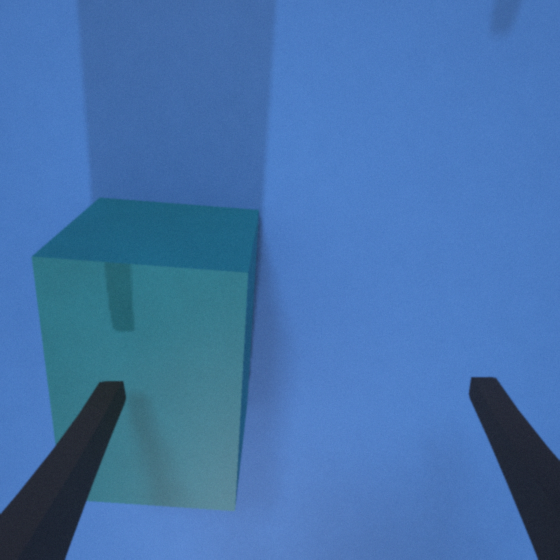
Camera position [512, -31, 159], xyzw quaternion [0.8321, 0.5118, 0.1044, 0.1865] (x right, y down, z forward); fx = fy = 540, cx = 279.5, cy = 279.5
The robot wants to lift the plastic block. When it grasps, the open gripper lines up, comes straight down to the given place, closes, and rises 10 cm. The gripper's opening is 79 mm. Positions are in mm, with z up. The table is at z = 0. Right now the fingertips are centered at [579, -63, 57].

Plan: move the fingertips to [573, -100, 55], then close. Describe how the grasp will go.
The fingers miss it, and close on air.
